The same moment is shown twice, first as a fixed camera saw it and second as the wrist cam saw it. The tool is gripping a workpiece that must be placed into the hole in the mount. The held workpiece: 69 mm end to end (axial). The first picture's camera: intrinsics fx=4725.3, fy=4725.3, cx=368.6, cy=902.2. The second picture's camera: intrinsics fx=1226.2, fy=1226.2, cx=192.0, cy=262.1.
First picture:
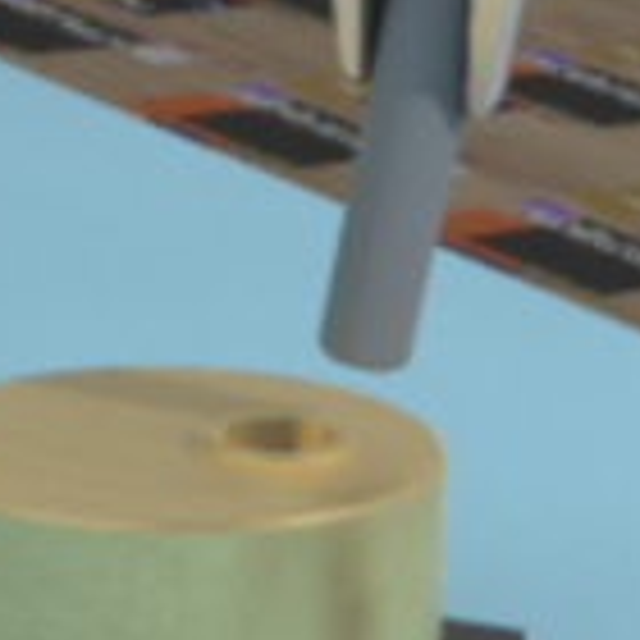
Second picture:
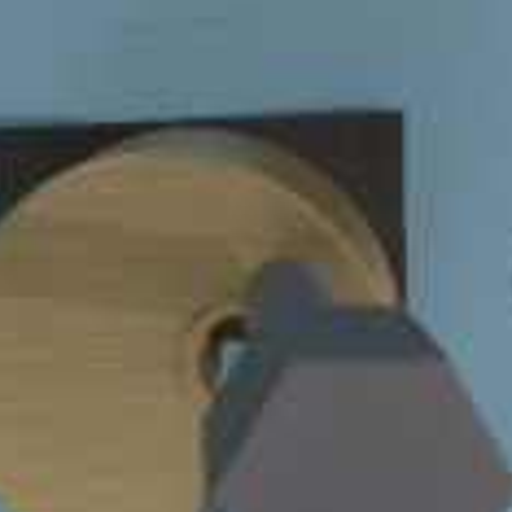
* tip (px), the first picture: (362,358)
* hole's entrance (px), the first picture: (275,434)
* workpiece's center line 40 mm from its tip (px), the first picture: (434,23)
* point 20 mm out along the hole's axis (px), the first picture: (280,265)
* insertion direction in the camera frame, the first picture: [-0.03, 0.92, 0.38]
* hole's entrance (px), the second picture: (247,363)
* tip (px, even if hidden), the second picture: (285,298)
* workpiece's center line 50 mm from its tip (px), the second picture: (332,414)
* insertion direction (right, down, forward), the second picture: [0.16, -0.22, 0.96]
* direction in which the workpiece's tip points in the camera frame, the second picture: [-0.01, -0.17, 0.99]
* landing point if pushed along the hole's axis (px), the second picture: (289,285)
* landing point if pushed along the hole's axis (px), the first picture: (360,417)
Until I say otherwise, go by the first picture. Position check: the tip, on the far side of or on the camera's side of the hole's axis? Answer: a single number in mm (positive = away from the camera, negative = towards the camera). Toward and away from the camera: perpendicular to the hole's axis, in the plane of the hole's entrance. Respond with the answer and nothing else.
+7.7
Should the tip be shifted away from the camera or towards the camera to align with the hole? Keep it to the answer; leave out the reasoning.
towards
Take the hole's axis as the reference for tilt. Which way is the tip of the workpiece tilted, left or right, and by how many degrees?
Left, 10.0 degrees
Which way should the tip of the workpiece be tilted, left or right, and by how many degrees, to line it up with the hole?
Right, 10.0 degrees
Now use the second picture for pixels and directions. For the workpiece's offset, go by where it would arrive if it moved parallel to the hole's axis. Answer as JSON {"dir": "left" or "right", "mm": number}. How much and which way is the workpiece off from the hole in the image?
{"dir": "right", "mm": 1.7}
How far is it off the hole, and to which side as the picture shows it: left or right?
1.7 mm to the right
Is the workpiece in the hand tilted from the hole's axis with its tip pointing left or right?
left
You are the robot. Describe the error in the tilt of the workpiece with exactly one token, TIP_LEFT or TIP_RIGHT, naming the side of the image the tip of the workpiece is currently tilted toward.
TIP_LEFT
